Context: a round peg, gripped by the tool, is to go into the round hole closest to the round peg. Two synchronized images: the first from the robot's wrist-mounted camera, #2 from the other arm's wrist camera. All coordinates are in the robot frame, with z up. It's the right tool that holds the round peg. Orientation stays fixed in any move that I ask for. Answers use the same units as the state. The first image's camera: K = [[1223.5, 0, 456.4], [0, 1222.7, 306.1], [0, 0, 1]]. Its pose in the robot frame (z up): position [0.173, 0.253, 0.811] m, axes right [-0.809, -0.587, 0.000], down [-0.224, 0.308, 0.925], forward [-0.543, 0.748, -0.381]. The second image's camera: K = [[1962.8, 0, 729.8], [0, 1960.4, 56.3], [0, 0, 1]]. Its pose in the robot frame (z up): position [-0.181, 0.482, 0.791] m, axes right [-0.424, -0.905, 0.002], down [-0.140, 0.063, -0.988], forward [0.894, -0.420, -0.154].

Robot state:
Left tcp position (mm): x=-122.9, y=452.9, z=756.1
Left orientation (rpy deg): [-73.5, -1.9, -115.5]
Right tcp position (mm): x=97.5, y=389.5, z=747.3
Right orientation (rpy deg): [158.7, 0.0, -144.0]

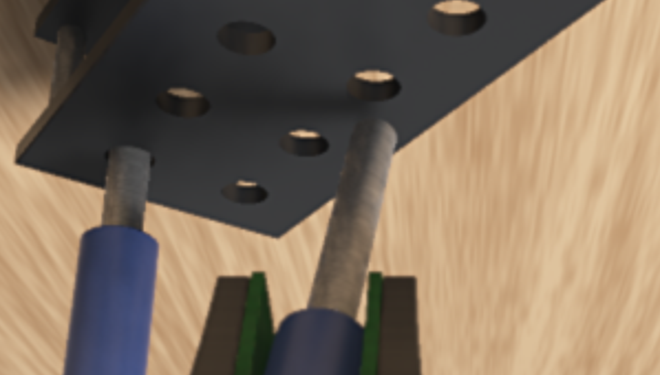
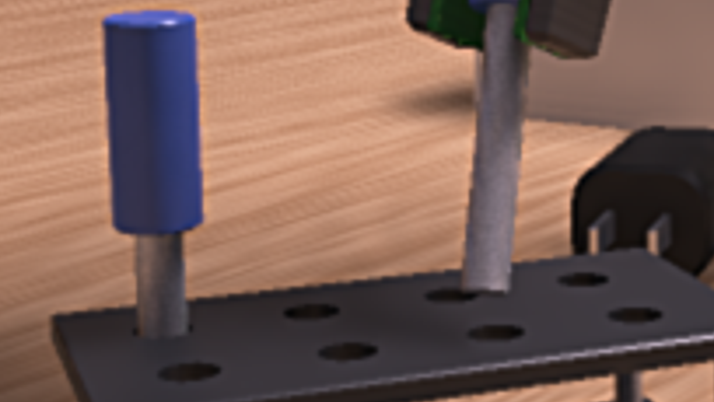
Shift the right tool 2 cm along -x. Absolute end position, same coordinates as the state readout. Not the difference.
x=77.5, y=389.5, z=747.3
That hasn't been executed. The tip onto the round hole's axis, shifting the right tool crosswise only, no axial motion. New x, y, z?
x=99.4, y=387.1, z=747.3
